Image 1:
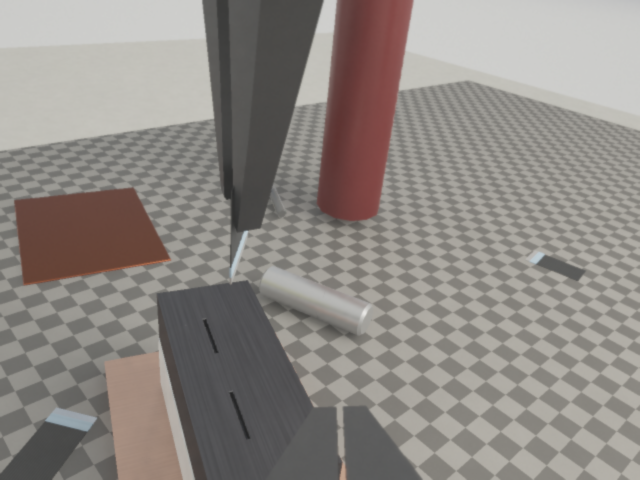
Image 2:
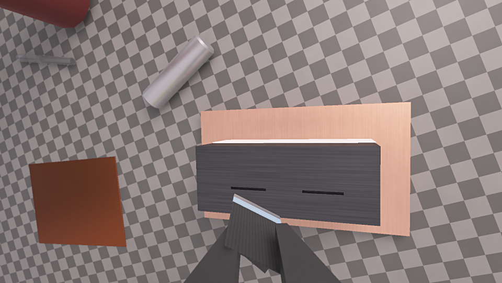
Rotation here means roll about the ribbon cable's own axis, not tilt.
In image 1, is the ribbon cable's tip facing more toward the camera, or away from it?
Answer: away

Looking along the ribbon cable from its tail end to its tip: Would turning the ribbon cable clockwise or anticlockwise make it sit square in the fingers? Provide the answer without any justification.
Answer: anticlockwise

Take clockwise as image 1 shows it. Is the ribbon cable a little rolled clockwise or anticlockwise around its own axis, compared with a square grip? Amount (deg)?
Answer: 30° clockwise
